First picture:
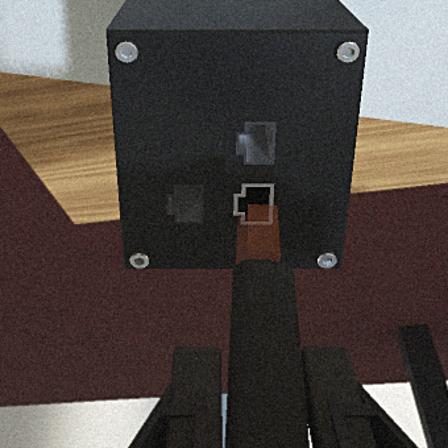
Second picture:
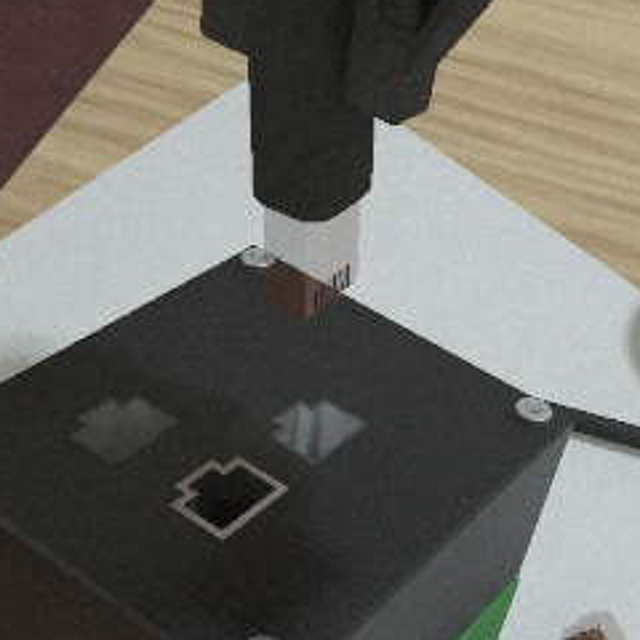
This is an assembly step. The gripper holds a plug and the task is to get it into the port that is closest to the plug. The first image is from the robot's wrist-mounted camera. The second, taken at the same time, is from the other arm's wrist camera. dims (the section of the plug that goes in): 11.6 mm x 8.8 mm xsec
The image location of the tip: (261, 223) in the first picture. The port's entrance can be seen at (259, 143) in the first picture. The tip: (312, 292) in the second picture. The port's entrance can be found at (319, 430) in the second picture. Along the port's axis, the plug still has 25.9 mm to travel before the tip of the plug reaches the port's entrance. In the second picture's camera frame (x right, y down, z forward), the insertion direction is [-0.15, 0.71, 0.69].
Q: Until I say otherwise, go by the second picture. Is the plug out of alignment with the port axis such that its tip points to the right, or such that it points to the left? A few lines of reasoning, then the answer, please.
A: Tip at (312, 292)
30 mm back along its center line: (313, 77)
If it were straight, that would be at (344, 77)
The difference has a component of 31.3 px to the left
At about 8.58 px/mm, that's 31.3 / 8.58 = 3.6 mm
Its back end leans asin(3.6 / 30) = 7° that way, so its tip points to the right
=> Right
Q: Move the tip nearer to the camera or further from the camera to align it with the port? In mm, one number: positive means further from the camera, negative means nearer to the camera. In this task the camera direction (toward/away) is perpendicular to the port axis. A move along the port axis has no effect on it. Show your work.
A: The second picture: tip at (312, 292), port at (319, 430)
The first picture: tip at (261, 223), port at (259, 143)
Let g be the gap along the axis, d the offset away from the second picture's camera, and s the offset to the right in the second picture
s ≈ -4.1 mm
In the second picture it looks 18.1 mm out along the axis: 0.77 g + 0.64 d + 0.01 s = 18.1
In the first picture it looks 17.6 mm out along the axis: 0.55 g - 0.78 d - 0.3 s = 17.6
Solving: g = 25.9 mm, d = -2.8 mm
=> +2.8
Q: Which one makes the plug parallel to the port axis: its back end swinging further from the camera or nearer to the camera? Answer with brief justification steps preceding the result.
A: Tip at (312, 292)
30 mm back along its center line: (313, 77)
If it were straight, that would be at (344, 77)
The difference has a component of 3.5 px nearer to the camera
At about 3.62 px/mm, that's 3.5 / 3.62 = 1.0 mm
Its back end leans asin(1.0 / 30) = 2° that way, so its tip points further from the camera
=> Further
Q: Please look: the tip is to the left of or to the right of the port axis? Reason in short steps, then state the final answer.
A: Tip at (312, 292), port at (319, 430)
Gap along the axis ≈ 25.9 mm
Pushed straight in, it lands at (290, 437)
Its miss has a component of 27.2 px to the left
Scale that way ≈ 6.62 px/mm
Offset = 27.2 / 6.62 = 4.1 mm
=> Left
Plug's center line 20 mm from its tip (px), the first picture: (263, 305)
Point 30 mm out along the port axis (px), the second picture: (348, 260)
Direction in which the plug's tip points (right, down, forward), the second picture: [-0.03, 0.70, 0.71]
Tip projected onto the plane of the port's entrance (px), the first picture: (252, 157)
